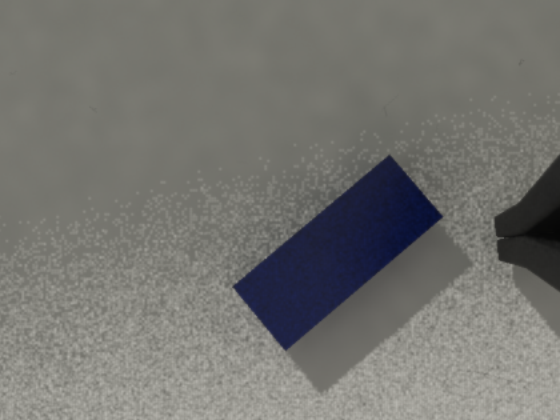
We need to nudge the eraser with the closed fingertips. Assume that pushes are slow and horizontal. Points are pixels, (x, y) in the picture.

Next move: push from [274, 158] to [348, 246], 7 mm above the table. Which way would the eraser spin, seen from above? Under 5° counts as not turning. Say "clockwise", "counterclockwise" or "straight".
clockwise
